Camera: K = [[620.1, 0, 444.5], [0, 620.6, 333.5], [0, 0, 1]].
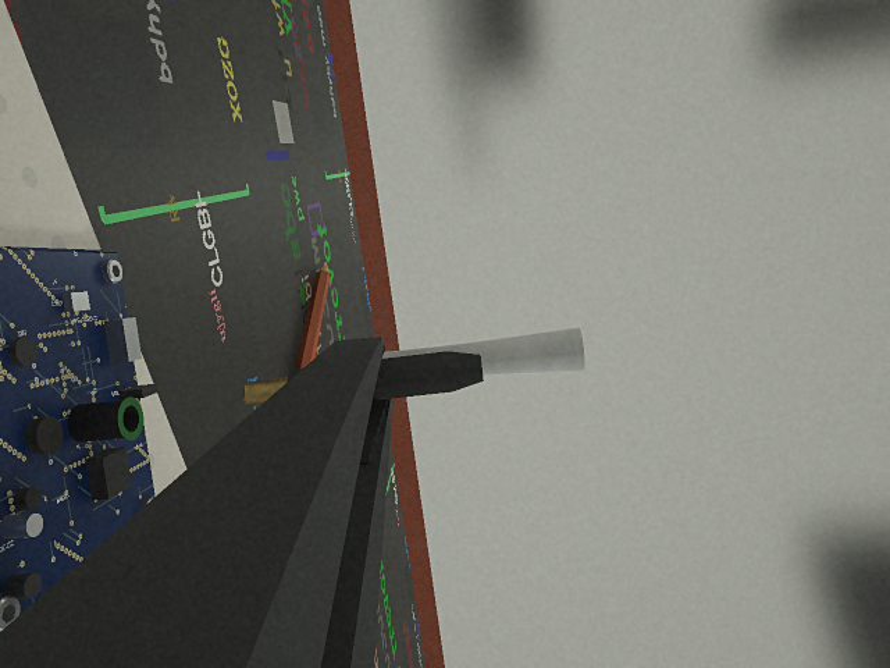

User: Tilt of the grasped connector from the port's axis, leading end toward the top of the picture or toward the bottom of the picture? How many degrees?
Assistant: Down, 1°
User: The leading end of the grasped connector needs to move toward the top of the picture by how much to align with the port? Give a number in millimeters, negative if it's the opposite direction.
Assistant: -3
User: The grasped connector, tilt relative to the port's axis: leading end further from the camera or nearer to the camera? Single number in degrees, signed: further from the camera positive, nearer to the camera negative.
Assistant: -2
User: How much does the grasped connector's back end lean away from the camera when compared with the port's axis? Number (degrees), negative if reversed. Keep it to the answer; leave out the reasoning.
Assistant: 2
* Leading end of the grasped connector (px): [245, 394]
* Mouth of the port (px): [130, 418]
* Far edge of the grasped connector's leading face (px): [249, 394]
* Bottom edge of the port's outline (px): [131, 432]
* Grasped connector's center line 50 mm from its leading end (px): [470, 369]
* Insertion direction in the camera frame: [-0.99, 0.09, 0.09]
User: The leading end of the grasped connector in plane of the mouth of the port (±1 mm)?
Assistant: No
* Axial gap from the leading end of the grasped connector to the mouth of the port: 27 mm
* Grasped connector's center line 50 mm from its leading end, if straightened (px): [470, 374]
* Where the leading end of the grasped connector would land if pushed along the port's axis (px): [130, 404]
